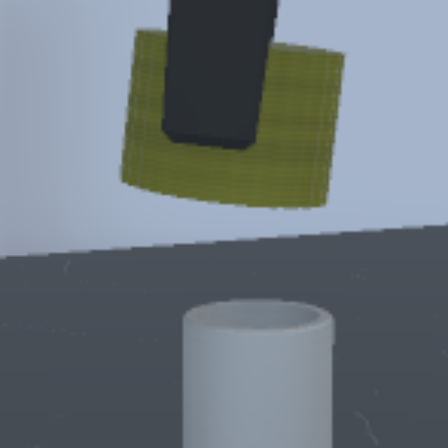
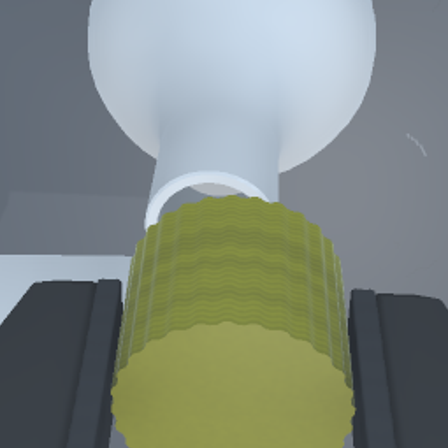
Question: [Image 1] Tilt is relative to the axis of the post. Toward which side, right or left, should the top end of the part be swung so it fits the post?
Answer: left

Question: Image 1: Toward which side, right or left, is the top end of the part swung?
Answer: right

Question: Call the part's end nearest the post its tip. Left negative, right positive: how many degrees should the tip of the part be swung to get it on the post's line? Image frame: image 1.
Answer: 6°

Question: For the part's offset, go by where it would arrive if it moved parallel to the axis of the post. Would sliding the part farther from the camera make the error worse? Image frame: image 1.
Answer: Yes

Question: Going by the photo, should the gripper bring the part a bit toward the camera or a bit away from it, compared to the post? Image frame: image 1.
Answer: A bit toward the camera, 3.2 mm.

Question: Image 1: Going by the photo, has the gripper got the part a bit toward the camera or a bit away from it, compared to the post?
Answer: A bit away from the camera, 3.2 mm.

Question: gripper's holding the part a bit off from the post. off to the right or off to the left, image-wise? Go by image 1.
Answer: to the left
